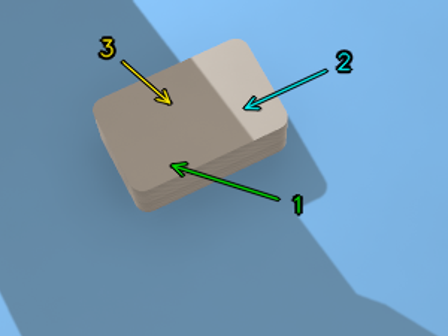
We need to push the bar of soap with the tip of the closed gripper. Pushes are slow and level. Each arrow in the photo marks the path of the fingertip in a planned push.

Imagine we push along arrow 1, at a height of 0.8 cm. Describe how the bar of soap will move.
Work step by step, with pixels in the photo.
The push goes from (278, 199) to (172, 165).
In the photo, it goes mostly left.
The center of mass is at (191, 125). Projected to the push's height, it's at (192, 130).
The push's line passes below the center of mass.
Pushing left, below the center of mass, turns it clockwise.
Answer: It slides, and turns clockwise by about 25° (seen from above).
